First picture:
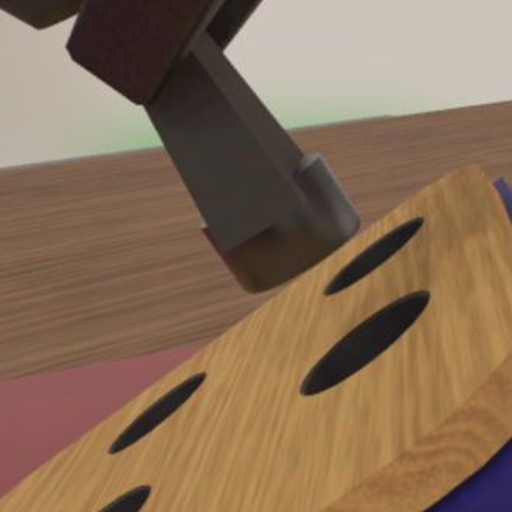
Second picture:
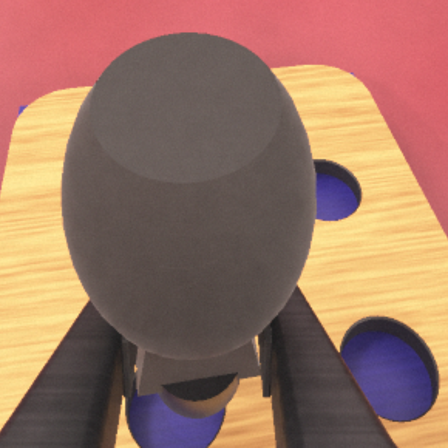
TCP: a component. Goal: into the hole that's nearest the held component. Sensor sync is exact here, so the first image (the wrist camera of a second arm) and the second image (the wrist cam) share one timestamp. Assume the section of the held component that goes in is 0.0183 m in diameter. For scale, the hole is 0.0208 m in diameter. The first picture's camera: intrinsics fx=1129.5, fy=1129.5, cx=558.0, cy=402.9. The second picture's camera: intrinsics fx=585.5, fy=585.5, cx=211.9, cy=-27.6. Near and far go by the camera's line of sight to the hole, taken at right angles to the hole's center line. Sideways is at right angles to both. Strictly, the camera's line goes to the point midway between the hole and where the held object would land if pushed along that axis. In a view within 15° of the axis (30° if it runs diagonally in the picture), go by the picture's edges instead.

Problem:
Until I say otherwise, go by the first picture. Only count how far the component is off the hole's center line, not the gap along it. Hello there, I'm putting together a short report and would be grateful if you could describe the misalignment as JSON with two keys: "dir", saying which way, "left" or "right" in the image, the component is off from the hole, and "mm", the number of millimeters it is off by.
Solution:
{"dir": "right", "mm": 0.9}
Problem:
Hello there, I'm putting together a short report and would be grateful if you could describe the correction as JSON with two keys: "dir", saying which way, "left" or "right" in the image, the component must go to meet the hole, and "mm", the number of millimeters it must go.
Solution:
{"dir": "left", "mm": 0.9}
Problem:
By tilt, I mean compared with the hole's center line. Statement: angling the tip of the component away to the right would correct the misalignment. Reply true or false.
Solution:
true
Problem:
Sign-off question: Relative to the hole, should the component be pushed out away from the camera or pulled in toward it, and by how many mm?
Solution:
In toward the camera, 4.7 mm
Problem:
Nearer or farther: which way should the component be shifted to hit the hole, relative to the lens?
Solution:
Nearer
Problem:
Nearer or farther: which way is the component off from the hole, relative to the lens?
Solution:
Farther
